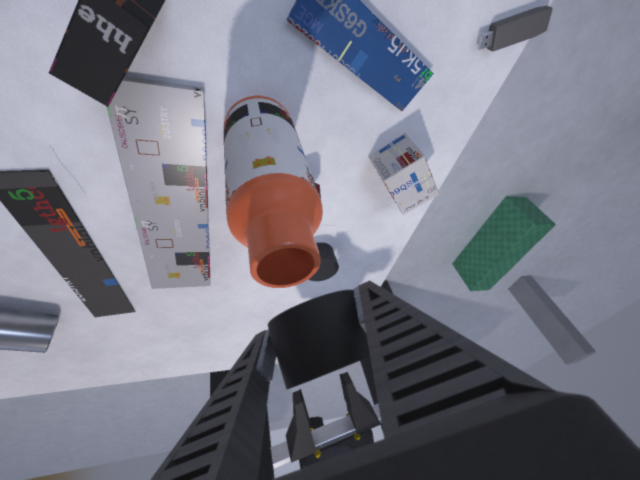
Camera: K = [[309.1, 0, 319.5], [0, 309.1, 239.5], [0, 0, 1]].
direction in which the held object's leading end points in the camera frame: [-0.35, -0.86, 0.36]
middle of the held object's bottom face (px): (312,308)
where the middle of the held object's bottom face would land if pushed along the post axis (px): (301,261)
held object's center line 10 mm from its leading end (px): (323,338)
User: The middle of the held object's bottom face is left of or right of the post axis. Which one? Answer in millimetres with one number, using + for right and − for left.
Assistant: 6.0
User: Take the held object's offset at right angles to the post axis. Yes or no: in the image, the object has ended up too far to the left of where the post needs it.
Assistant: No
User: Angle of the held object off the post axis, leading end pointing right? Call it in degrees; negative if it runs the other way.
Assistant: -7
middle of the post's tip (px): (286,267)
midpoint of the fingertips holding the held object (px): (314,314)
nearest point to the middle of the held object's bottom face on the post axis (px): (295,315)
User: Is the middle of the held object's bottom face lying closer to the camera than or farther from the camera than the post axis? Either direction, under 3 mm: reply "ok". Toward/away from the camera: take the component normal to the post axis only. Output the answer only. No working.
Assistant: ok
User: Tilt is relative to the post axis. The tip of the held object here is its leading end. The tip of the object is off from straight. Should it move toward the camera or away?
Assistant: away
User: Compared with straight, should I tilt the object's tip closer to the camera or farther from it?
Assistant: Farther from the camera.
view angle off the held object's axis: 80 deg
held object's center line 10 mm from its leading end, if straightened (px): (319,336)
